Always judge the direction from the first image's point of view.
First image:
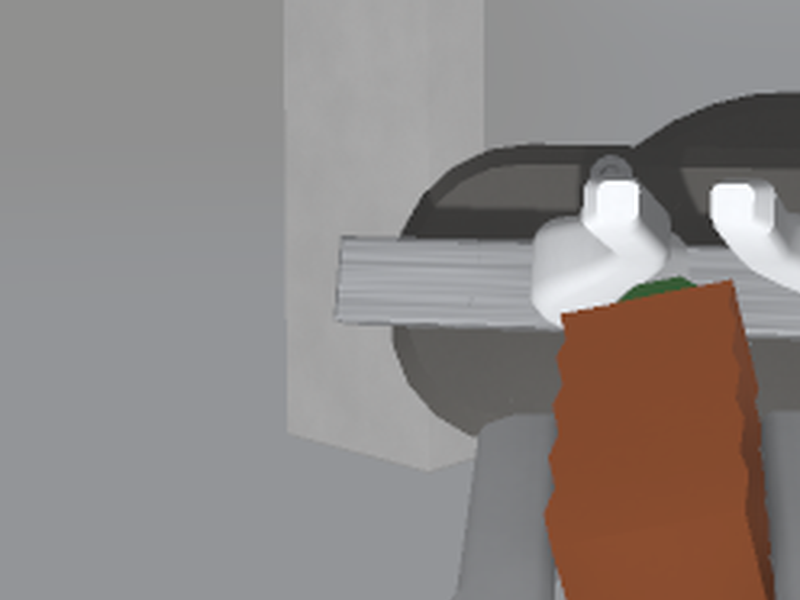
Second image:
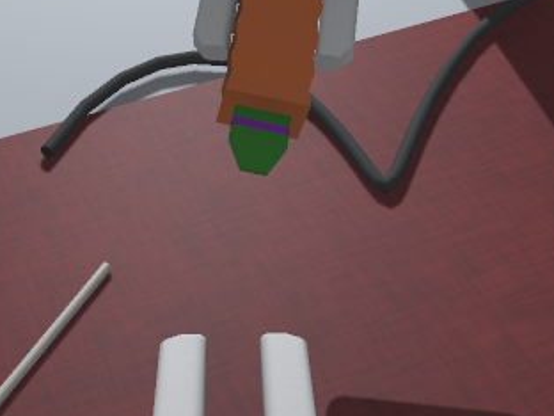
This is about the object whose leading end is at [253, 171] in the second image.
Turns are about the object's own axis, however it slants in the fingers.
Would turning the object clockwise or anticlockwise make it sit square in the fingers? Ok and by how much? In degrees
12° clockwise
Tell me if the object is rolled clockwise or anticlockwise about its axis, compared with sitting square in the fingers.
Anticlockwise
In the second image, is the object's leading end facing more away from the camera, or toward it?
Toward
